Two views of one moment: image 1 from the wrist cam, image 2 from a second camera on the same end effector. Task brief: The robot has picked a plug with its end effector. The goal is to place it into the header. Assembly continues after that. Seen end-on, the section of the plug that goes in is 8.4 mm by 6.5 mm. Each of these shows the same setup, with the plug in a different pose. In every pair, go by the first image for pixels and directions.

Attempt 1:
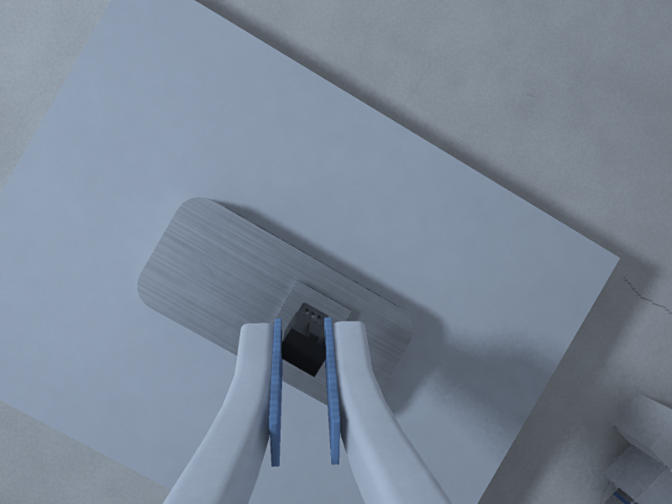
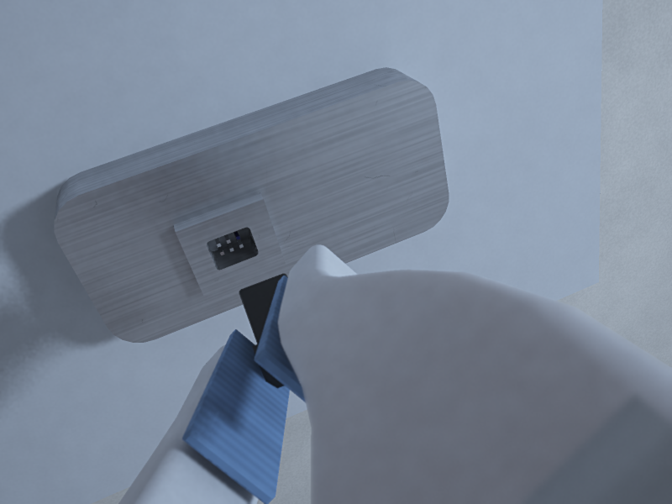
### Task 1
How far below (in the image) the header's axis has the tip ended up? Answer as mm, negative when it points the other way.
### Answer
-0.6
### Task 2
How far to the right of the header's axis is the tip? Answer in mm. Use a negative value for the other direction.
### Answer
-2.3
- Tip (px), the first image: (304, 330)

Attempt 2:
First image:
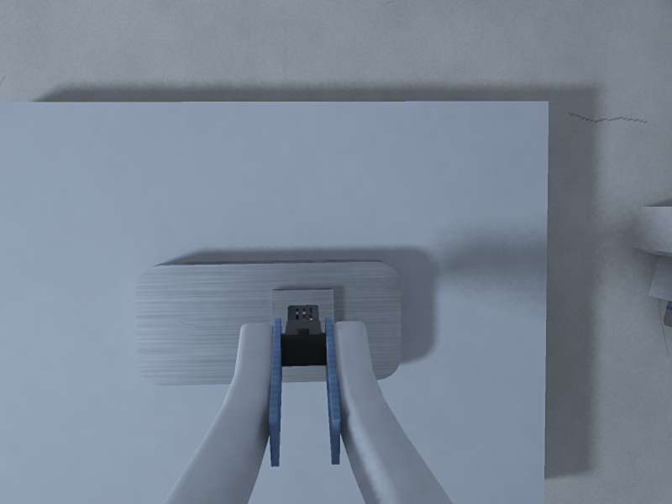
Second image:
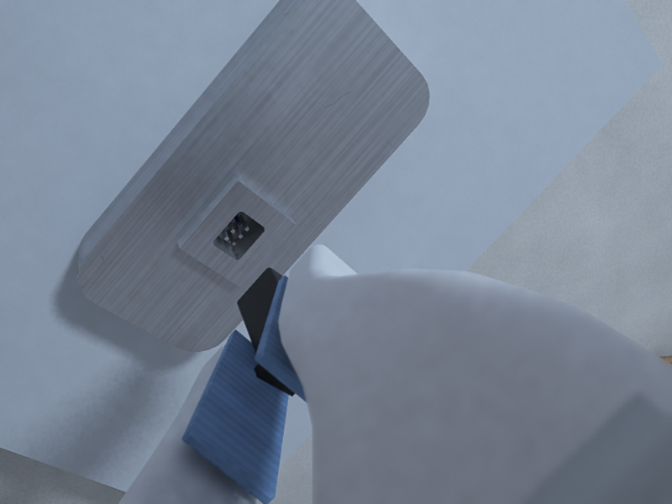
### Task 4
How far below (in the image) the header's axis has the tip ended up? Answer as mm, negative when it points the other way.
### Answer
0.0
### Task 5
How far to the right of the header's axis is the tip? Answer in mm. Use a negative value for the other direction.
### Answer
0.0
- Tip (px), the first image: (303, 332)
